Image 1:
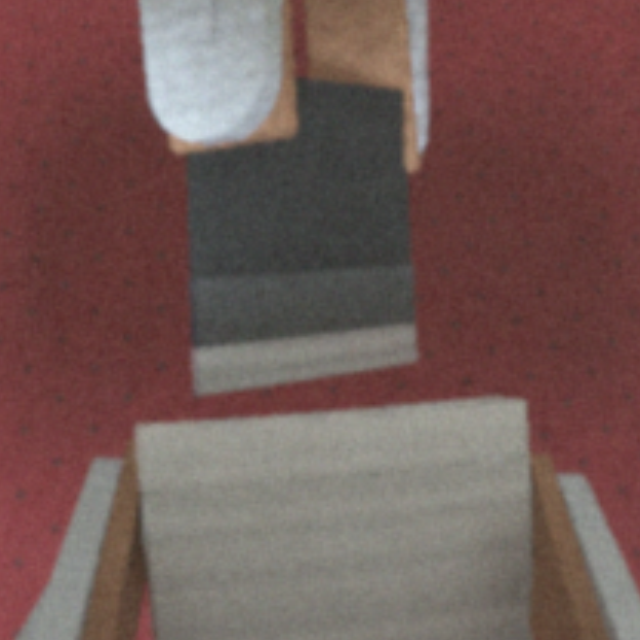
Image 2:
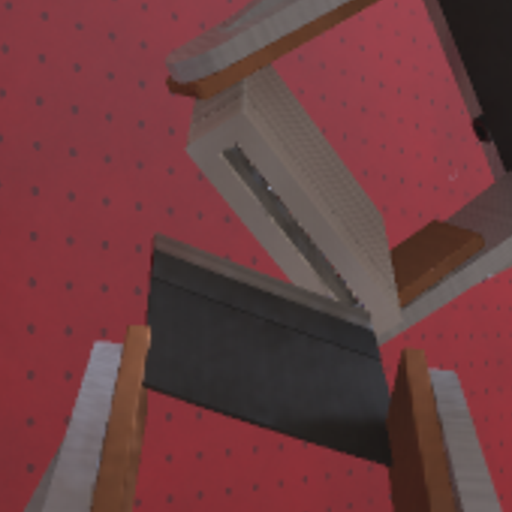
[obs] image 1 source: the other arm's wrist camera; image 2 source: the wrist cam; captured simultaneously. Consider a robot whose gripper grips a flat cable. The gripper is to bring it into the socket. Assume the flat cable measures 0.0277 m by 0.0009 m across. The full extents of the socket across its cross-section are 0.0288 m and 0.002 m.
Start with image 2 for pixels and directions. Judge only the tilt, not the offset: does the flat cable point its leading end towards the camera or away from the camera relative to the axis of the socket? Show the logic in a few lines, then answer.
If it were straight, the flat cable would be seen about 34° from end-on
It's seen about 31° from end-on
Its tail end leans 34 - 31 = 3° towards the camera, so its leading end points away from the camera
Answer: Away
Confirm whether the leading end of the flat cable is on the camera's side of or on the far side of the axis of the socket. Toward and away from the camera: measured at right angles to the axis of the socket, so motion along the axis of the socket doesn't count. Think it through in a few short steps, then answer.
Image 2: leading end at (263, 277), socket at (299, 240)
Image 1: leading end at (315, 376), socket at (331, 415)
Let g be the gap along the axis, d the offset away from image 2's camera, and s the offset to the right in image 2
s ≈ -4.2 mm
In image 2 it looks 4.2 mm out along the axis: 0.52 g + 0.85 d + 0.03 s = 4.2
In image 1 it looks 3.8 mm out along the axis: 1.0 g + 0.03 d - 0.08 s = 3.8
Solving: g = 3.4 mm, d = 3.0 mm
Answer: Far side
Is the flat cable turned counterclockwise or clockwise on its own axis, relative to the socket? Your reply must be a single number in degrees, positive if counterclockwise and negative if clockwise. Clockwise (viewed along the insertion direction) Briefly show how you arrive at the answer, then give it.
Across its leading end, its midline runs from (156, 235) to (365, 314)
Matched to the socket, that would run from (194, 193) to (326, 352)
So it's rolled about 30° counterclockwise
Answer: +30
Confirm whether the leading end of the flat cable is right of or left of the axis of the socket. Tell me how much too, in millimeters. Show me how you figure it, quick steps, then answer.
Leading end at (263, 277), socket at (299, 240)
Gap along the axis ≈ 3.4 mm
Pushed straight in, it lands at (264, 261)
Its miss has a component of 35.6 px left
Scale that way ≈ 8.38 px/mm
Offset = 35.6 / 8.38 = 4.2 mm
Answer: Left, 4.2 mm
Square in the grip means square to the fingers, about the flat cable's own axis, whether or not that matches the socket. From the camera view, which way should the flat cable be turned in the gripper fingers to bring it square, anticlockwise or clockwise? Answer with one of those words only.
anticlockwise
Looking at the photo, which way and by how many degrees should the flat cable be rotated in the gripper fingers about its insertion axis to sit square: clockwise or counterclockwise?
counterclockwise, 19°
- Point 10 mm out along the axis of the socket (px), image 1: (324, 305)
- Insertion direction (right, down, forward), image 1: [0.06, 0.99, -0.13]
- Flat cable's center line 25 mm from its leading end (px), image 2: (278, 408)
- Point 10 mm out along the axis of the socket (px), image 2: (301, 287)
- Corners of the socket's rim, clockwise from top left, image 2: (221, 154), (235, 146), (370, 316), (356, 324)
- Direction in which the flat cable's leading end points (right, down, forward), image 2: [-0.08, -0.35, 0.93]
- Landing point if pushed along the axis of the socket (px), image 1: (317, 412)
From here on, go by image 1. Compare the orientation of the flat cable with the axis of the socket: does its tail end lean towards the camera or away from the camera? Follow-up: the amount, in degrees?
Towards, 5°
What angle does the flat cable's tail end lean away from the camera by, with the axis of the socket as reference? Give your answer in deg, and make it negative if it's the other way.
-5
